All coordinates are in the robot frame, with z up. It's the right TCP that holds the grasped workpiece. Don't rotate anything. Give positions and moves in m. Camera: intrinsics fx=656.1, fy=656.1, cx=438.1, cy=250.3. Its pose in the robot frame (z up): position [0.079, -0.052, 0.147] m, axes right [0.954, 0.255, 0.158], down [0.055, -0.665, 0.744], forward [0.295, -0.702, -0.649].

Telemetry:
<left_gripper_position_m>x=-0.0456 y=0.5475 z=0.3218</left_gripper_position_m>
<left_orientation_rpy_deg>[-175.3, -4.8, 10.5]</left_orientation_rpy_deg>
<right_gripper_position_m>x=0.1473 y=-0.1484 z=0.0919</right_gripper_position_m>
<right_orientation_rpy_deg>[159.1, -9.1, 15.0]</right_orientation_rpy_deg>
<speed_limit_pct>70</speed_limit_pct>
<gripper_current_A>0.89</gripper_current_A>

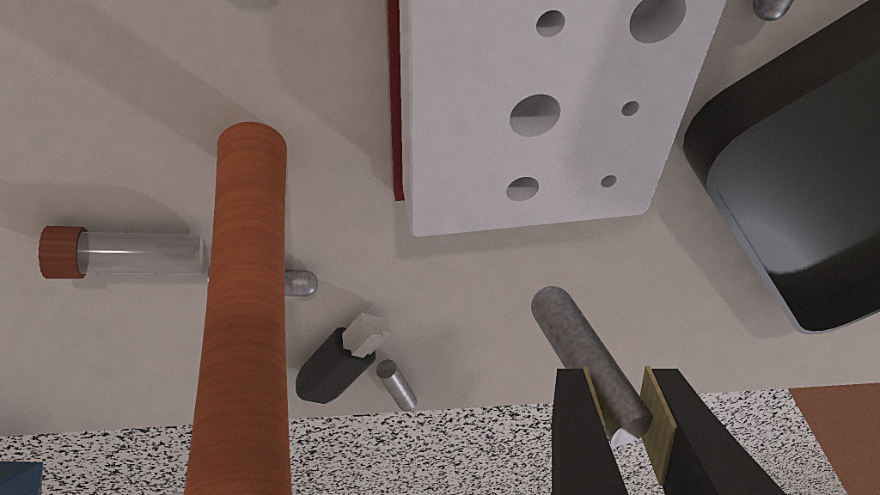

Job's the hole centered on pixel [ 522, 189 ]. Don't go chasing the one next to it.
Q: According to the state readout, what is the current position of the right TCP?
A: x=0.1473 y=-0.1484 z=0.0919

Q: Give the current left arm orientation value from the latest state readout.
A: [-175.3, -4.8, 10.5]

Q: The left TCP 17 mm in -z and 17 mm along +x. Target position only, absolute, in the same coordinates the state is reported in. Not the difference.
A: x=-0.0286 y=0.5475 z=0.3048
